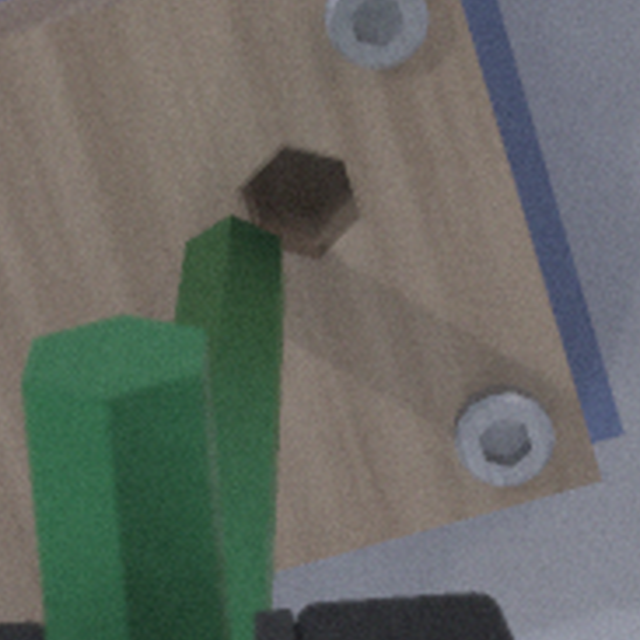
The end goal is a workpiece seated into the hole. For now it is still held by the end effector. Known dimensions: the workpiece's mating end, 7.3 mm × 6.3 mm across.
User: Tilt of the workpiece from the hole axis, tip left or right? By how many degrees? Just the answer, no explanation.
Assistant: right, 2°
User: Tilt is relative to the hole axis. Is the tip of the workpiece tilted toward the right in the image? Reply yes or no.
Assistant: yes
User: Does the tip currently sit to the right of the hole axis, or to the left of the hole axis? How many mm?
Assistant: left, 4 mm
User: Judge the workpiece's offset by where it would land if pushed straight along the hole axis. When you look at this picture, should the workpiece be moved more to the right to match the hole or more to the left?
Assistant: right
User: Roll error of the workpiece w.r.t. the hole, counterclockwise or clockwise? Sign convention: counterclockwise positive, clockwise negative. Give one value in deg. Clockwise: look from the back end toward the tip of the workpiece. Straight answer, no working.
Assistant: -13
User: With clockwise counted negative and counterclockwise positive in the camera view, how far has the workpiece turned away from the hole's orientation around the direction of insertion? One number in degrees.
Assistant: -13°
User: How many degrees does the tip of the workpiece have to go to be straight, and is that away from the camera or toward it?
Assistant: 2°, away from the camera
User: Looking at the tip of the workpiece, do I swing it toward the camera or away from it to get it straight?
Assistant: Away
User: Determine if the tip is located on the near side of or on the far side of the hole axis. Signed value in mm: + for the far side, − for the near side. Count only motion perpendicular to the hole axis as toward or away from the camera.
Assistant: 3
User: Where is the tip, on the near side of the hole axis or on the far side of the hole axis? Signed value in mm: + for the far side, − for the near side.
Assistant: 3
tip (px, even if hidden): [235, 263]
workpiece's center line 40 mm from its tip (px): [207, 563]
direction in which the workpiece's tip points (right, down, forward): [0.05, -0.24, 0.97]
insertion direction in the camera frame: [0.01, -0.21, 0.98]
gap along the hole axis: 2 mm
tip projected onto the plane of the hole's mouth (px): [235, 253]
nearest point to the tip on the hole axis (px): [302, 215]
